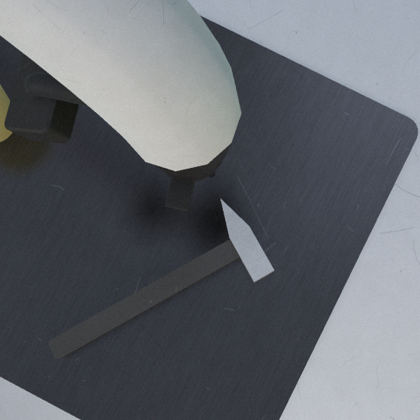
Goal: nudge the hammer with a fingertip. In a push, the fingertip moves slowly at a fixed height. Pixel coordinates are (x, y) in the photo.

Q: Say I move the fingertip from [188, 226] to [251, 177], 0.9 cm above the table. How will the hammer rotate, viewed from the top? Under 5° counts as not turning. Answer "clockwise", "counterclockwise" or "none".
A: clockwise
